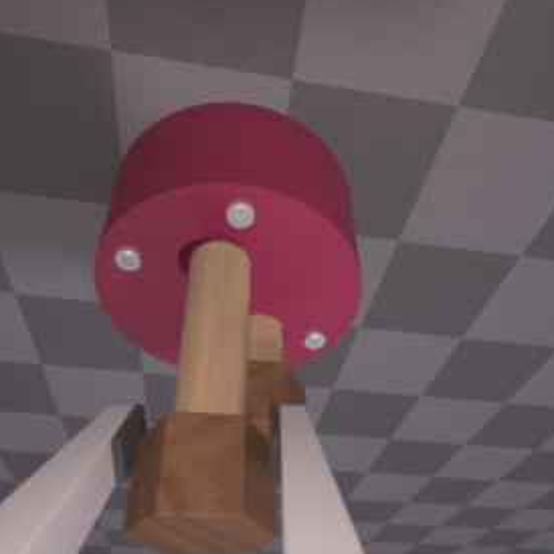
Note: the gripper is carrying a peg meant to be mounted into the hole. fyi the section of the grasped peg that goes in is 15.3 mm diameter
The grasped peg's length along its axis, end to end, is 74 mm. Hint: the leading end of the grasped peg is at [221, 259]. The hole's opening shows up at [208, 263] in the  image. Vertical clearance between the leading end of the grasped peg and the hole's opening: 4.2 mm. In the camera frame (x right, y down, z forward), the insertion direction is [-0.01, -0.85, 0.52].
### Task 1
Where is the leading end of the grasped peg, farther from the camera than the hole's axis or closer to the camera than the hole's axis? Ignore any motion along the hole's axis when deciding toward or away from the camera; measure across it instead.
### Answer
closer

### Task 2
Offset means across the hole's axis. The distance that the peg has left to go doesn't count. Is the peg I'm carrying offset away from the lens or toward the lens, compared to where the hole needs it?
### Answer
It's offset toward the lens.

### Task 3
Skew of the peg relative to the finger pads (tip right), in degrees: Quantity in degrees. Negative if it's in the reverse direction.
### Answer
0
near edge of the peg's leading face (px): [222, 242]
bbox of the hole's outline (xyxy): [178, 238, 239, 285]
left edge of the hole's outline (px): [178, 259]
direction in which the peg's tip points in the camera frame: [0.00, -0.85, 0.52]
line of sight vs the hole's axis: 43°
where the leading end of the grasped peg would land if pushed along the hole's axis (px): [221, 248]
